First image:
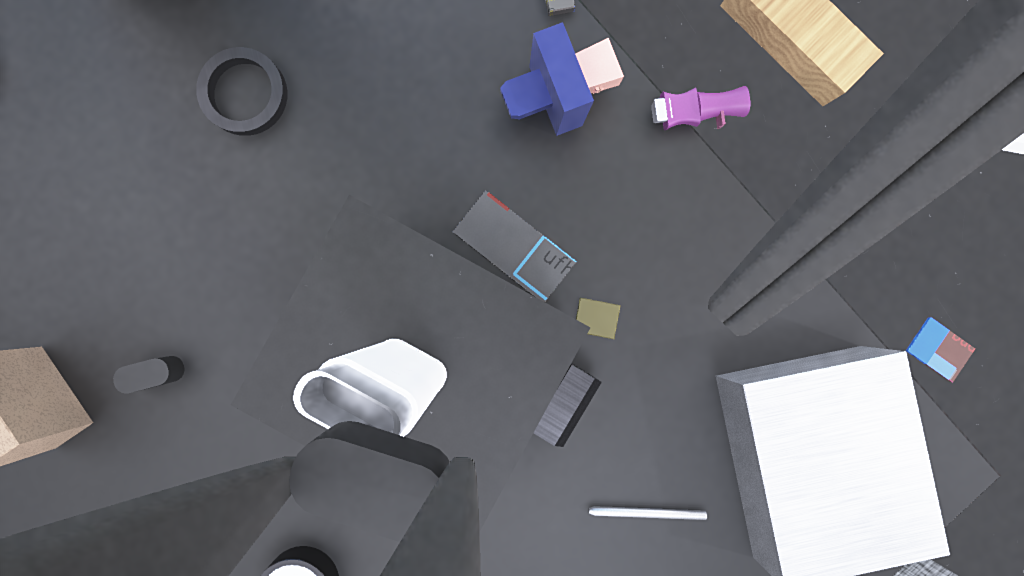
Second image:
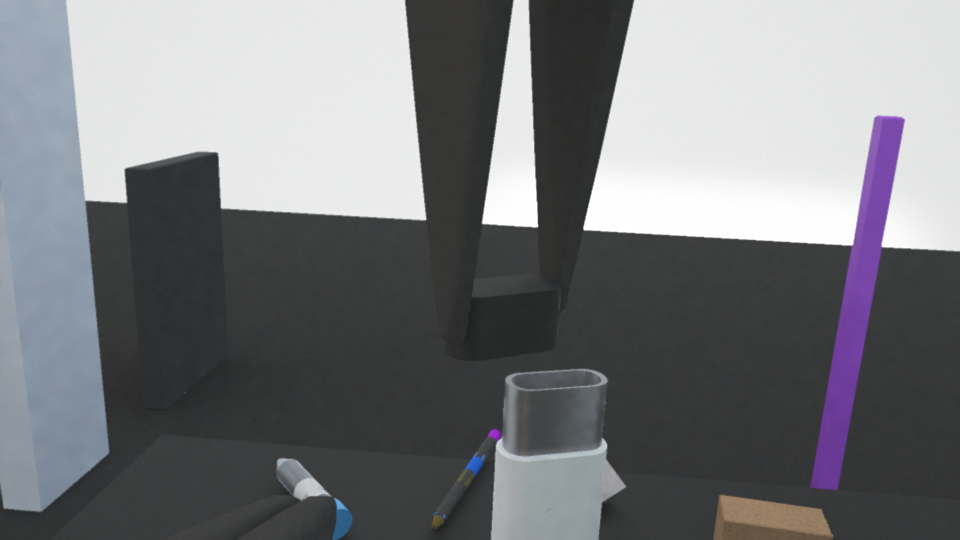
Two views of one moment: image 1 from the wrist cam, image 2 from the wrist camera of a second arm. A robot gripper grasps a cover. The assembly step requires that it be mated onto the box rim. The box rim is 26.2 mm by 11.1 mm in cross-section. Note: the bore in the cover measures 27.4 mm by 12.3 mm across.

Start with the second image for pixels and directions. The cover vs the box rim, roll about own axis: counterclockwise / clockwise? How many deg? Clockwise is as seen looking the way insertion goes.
11° counterclockwise
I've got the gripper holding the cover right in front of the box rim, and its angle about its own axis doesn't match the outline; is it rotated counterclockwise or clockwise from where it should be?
It's rotated 11° counterclockwise from where it should be.
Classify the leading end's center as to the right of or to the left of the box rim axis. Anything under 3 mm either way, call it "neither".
left
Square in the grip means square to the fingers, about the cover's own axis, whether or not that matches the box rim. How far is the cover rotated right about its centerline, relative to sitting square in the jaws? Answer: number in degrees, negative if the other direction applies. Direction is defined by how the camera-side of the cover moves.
-17
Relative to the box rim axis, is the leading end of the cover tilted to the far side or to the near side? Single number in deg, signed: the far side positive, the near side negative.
0
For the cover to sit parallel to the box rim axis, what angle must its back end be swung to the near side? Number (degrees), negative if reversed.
0
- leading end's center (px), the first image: (384, 466)
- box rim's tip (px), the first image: (347, 411)
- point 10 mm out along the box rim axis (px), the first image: (334, 420)
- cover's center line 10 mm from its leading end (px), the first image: (374, 480)
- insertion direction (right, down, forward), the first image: [-0.02, 0.03, 1.00]
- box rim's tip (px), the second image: (556, 379)
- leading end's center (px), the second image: (500, 345)
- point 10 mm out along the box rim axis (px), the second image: (559, 342)
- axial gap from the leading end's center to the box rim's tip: 8.3 mm
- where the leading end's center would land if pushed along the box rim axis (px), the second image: (498, 377)
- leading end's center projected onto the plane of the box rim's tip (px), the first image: (392, 455)
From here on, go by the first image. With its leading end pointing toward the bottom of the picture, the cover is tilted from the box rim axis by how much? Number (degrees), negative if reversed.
0
